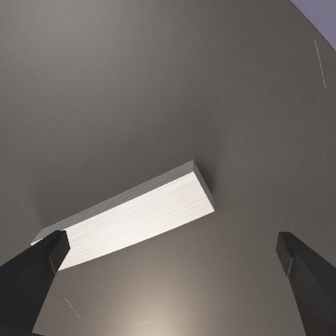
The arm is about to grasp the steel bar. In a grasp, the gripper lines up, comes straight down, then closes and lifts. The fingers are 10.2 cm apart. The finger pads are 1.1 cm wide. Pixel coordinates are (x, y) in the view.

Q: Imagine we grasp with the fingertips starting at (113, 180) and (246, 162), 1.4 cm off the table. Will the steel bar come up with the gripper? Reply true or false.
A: false
